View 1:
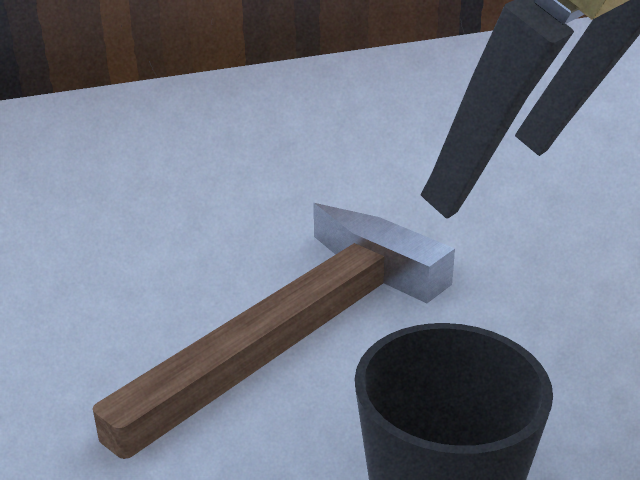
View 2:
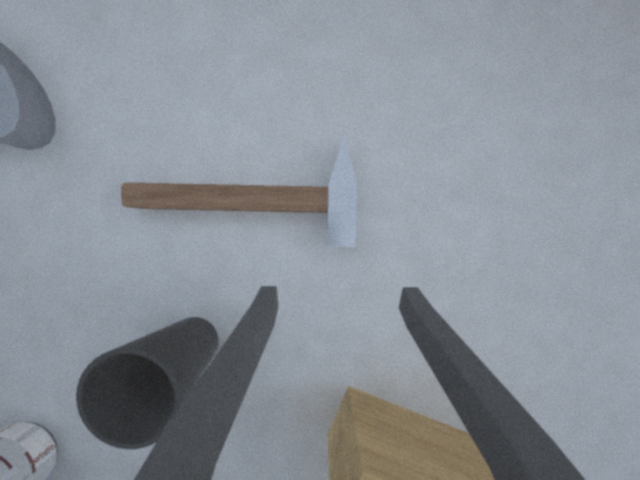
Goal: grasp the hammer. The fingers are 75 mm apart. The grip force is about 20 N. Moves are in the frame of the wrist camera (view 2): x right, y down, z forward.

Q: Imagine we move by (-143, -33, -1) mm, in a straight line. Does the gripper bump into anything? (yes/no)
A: no
